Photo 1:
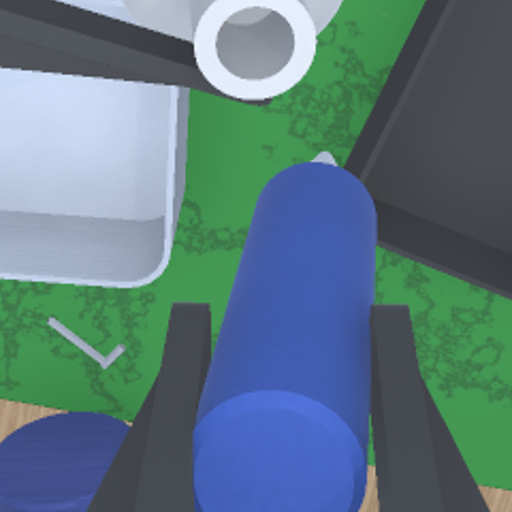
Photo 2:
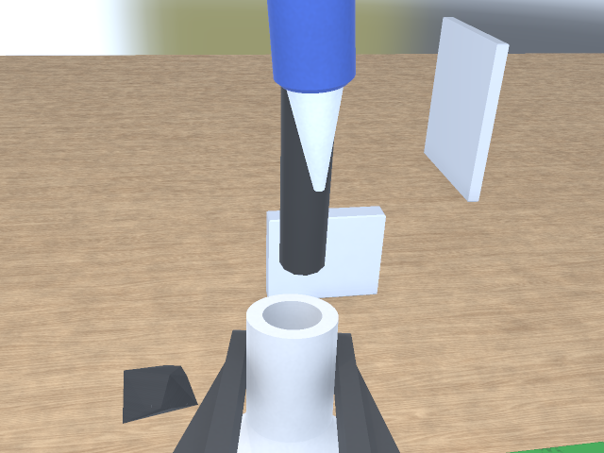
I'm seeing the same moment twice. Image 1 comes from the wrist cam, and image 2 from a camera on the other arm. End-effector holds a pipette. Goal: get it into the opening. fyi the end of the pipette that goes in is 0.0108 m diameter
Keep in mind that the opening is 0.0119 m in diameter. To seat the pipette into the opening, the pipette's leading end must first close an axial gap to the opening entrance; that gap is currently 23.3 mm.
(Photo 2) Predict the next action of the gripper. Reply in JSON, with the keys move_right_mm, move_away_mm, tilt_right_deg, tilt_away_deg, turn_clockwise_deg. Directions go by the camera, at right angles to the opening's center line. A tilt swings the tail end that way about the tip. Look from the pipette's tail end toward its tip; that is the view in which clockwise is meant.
{"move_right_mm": -4.4, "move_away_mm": -9.7, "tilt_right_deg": 5, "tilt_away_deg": 13, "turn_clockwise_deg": 0}

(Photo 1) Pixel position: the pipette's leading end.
(325, 159)

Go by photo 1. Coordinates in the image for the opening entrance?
(255, 43)

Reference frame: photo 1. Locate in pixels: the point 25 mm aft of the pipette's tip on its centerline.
(314, 224)

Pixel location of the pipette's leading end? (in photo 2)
(319, 188)

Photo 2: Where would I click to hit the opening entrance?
(292, 314)

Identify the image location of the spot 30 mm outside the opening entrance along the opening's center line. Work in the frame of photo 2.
(296, 167)

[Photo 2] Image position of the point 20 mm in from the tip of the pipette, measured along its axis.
(315, 93)

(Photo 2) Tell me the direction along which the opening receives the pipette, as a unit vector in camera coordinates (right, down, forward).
[-0.03, 0.94, 0.35]

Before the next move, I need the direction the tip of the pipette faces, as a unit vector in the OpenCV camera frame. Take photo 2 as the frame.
[0.05, 0.83, 0.55]

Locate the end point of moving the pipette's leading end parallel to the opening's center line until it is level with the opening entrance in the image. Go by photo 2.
(314, 293)

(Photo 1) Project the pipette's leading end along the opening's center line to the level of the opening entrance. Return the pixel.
(304, 88)
